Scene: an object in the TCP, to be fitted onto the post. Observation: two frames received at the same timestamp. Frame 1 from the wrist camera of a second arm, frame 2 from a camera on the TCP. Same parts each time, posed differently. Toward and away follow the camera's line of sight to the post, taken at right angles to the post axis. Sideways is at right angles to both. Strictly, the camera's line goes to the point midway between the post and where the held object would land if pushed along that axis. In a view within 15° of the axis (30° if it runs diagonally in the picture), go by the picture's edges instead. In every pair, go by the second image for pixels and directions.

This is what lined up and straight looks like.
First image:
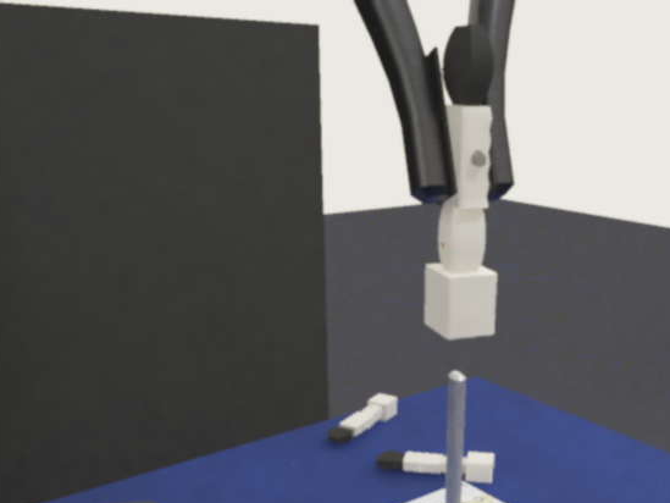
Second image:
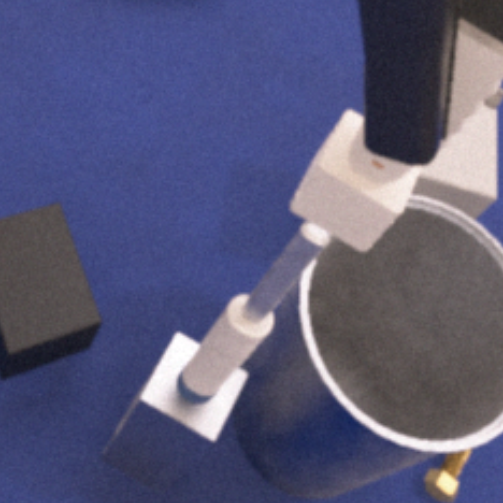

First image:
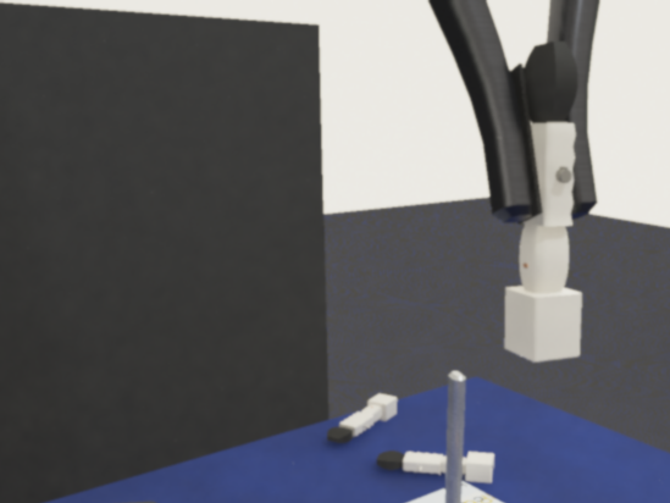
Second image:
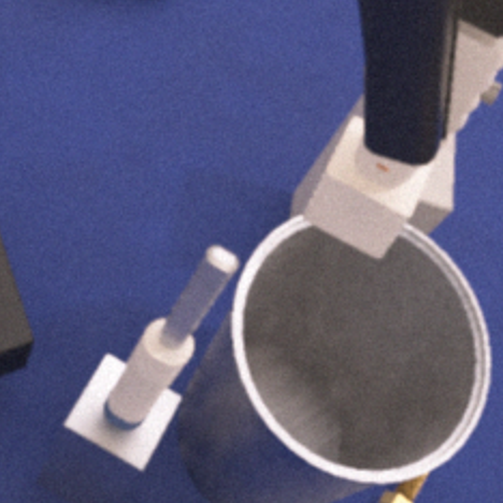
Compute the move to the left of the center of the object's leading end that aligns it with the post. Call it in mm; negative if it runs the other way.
+19.1
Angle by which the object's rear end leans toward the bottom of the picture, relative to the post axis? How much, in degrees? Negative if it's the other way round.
-2
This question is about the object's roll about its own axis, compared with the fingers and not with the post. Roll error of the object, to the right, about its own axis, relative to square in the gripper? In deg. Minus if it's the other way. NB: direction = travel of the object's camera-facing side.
0
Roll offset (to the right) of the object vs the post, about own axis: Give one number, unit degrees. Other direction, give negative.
0
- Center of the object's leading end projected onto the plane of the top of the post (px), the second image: (336, 231)

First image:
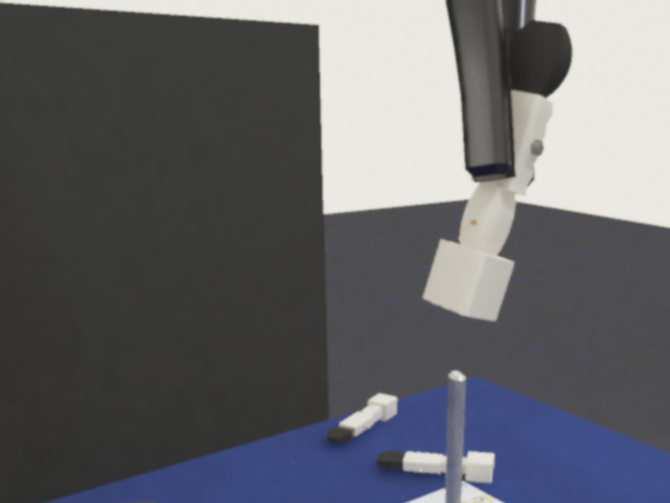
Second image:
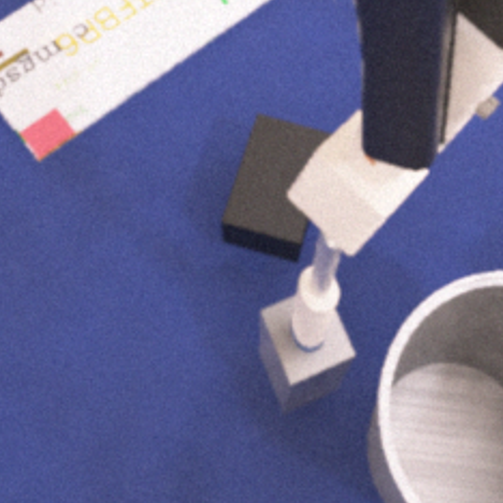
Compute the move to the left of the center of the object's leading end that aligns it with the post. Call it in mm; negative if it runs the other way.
-0.1
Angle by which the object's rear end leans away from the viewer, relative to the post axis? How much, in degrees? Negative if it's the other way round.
+12
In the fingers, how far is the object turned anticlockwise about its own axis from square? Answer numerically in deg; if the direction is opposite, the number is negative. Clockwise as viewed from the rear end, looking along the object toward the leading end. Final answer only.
-16
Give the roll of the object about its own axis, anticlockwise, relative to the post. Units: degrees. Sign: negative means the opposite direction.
+25
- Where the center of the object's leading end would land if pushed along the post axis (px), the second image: (332, 232)

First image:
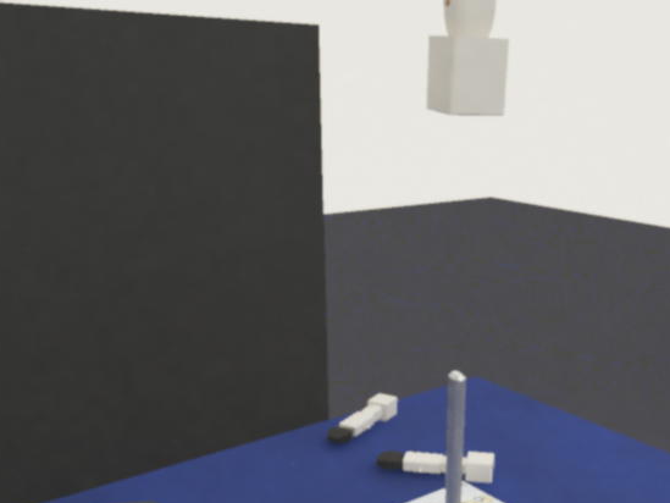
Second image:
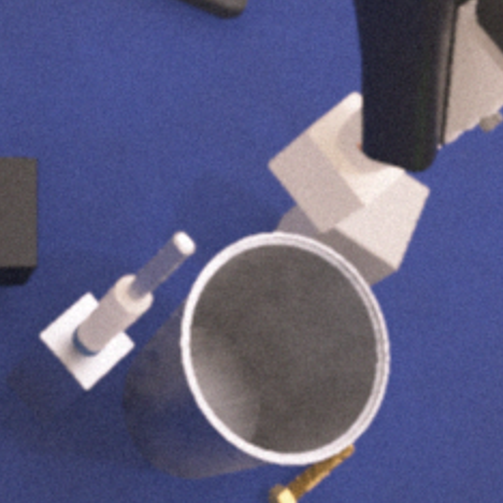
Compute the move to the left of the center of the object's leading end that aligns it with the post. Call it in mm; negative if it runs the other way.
+3.5
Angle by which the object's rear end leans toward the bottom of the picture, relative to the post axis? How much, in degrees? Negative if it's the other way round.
+2
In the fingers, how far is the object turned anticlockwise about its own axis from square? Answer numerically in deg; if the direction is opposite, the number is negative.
-18
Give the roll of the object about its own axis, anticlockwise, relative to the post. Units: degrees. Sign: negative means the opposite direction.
-3
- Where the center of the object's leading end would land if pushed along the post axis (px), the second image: (197, 284)
